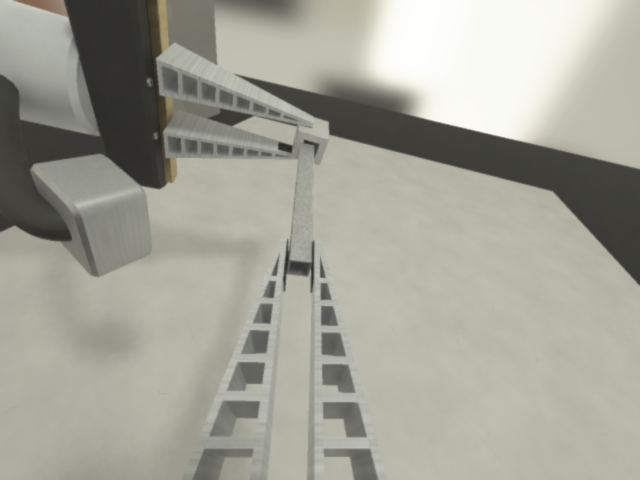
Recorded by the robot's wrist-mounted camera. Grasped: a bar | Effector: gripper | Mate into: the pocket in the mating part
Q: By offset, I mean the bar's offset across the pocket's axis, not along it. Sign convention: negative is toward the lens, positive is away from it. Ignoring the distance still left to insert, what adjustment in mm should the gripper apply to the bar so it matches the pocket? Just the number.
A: -1.2
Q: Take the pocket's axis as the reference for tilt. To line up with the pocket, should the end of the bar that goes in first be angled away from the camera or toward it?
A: toward
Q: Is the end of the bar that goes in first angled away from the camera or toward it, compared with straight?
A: away
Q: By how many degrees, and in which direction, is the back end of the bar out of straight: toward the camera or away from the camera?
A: 3°, toward the camera
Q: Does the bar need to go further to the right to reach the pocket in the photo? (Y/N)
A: Y
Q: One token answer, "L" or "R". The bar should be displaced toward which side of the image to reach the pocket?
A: R
